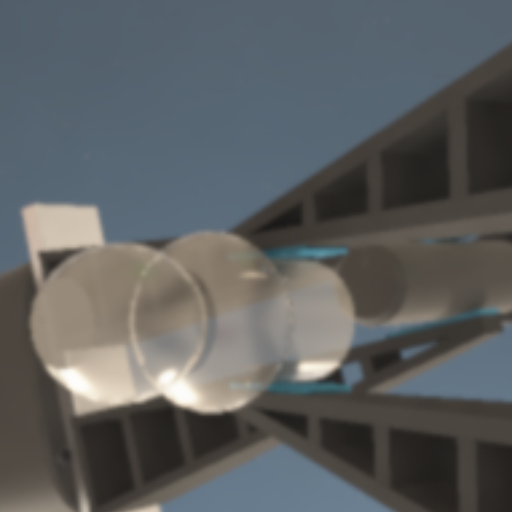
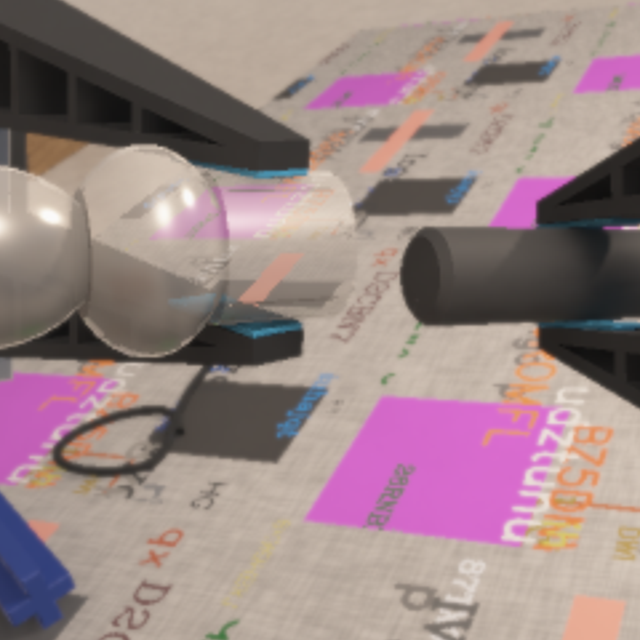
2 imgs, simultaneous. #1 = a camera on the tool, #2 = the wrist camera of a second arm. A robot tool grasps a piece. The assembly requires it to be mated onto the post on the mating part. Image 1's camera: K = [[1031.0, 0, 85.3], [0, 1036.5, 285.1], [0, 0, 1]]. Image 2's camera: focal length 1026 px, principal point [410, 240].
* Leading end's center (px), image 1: [303, 319]
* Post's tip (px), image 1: [364, 285]
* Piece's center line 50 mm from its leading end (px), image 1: [80, 323]
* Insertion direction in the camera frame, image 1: [0.74, -0.03, 0.67]
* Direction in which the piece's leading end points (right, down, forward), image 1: [0.72, 0.01, 0.69]
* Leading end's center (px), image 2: [329, 243]
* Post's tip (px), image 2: [419, 276]
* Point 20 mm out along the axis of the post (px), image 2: [288, 278]
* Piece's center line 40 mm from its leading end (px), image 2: [8, 256]
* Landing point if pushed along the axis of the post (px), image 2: [429, 244]
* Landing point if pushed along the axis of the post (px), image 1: [356, 314]
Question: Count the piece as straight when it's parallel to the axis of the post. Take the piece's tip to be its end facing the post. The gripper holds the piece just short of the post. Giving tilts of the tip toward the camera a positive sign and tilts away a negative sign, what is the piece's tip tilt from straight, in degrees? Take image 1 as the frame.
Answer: -2°
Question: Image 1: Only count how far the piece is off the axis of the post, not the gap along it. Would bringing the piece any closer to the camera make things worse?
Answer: No
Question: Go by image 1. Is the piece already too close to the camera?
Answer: No
